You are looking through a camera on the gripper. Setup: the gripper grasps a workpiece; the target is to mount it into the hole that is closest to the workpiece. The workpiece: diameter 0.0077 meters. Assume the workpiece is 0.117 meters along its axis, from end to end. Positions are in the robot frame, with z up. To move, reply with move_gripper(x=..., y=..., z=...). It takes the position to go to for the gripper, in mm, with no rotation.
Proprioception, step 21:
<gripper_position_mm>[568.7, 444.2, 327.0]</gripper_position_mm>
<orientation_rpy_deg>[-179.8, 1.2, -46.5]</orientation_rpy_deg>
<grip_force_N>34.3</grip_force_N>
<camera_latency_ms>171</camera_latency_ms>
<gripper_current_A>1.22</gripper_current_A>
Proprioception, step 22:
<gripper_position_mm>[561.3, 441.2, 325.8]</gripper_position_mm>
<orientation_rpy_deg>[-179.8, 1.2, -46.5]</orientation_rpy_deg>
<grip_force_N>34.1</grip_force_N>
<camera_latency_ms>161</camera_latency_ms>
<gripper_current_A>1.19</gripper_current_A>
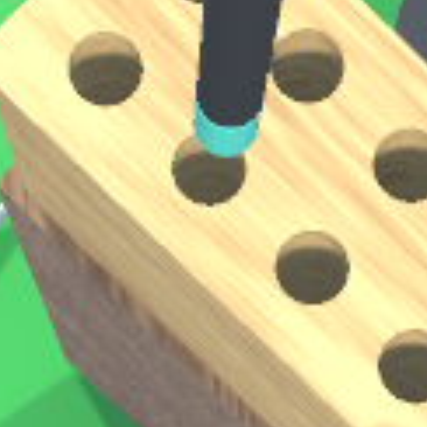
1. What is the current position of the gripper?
[561.3, 441.2, 325.8]
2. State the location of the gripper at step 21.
[568.7, 444.2, 327.0]
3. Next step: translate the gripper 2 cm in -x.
move_gripper(x=541.3, y=441.2, z=325.8)
